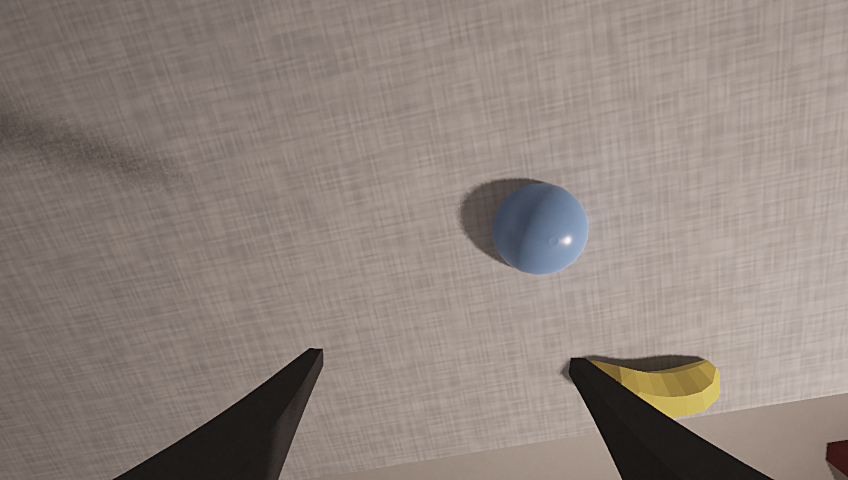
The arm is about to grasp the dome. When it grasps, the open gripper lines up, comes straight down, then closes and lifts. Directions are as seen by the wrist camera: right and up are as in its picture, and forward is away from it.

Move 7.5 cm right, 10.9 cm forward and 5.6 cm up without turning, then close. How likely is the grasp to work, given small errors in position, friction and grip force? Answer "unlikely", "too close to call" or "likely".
likely

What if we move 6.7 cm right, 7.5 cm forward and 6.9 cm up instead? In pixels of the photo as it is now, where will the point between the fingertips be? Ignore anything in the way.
[551, 203]

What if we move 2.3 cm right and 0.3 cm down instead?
[506, 367]

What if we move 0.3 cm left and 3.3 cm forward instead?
[435, 337]

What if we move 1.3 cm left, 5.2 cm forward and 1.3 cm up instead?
[415, 303]

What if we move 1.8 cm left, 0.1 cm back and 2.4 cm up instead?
[400, 298]

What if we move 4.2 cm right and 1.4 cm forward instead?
[541, 349]

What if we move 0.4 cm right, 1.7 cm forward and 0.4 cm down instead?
[453, 355]
